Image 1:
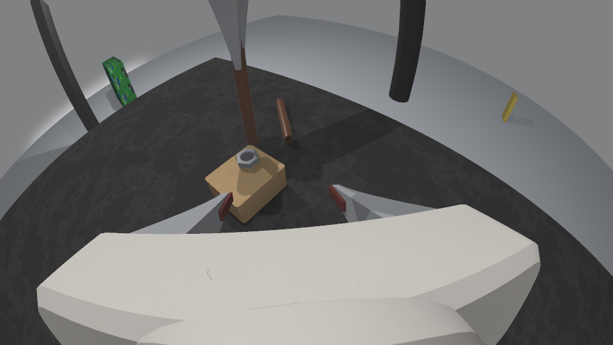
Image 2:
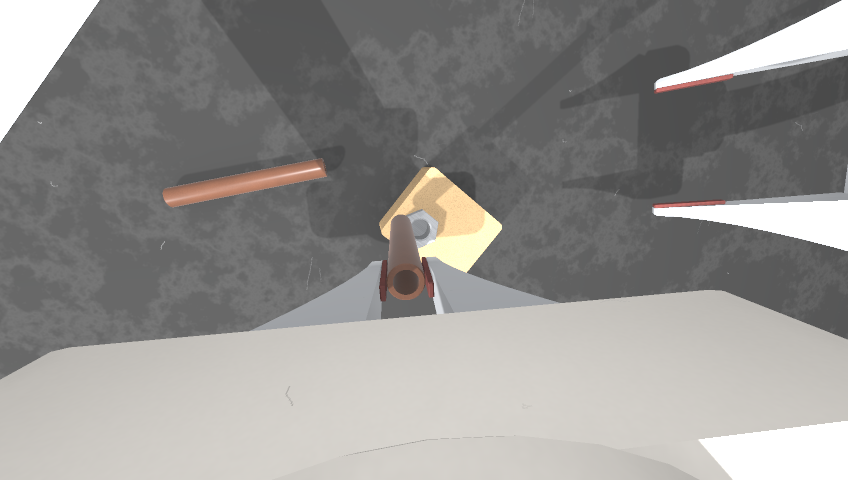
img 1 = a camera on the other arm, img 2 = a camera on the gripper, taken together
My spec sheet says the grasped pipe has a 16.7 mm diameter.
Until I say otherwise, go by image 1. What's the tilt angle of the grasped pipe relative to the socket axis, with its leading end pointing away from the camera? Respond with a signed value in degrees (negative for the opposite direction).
-5
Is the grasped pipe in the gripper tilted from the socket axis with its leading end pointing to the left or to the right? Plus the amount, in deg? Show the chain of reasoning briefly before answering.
Leading end at [252, 141]
50 mm back along its center line: [247, 110]
If it were straight, that would be at [246, 112]
The difference has a component of 0.8 px to the right
At about 0.78 px/mm, that's 0.8 / 0.78 = 1.0 mm
Its rear end leans asin(1.0 / 50) = 1° that way, so its leading end points to the left
Answer: Left, 1°
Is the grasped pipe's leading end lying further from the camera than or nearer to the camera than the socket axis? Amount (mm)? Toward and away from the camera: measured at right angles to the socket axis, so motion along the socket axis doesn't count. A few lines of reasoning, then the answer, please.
Image 1: leading end at [252, 141], socket at [247, 155]
Image 2: leading end at [400, 224], socket at [420, 229]
Let g be the gap along the axis, d the offset away from image 1's camera, and s the offset to the right in image 1
s ≈ 12.4 mm
In image 1 it looks 17.2 mm out along the axis: 0.74 g + 0.68 d - 0.02 s = 17.2
In image 2 it looks -9.0 mm across the axis (right is positive): -0.93 d + 0.38 s = -9.0
Solving: g = 10.0 mm, d = 14.7 mm
Answer: Further, 14.7 mm
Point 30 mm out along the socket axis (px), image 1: [242, 139]
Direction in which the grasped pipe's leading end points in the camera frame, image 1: [0.04, 0.72, 0.69]
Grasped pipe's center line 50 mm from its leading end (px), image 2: [402, 238]
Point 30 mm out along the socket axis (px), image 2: [426, 237]
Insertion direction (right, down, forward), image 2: [-0.18, -0.22, 0.96]
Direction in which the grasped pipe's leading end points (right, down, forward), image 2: [-0.09, -0.23, 0.97]
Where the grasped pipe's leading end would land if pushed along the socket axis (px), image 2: [399, 222]
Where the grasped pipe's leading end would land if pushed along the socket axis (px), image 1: [253, 147]
